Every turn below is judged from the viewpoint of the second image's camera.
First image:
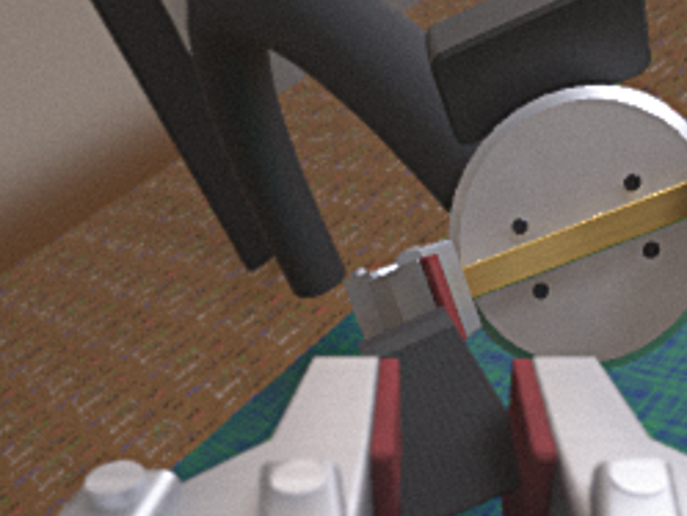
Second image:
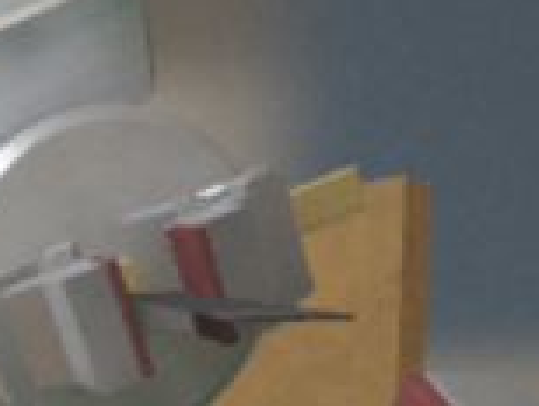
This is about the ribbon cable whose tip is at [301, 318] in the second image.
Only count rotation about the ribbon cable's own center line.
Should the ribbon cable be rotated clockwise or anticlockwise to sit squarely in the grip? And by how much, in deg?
21.5° anticlockwise
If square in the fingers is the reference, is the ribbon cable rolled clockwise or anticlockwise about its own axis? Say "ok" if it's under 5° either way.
clockwise
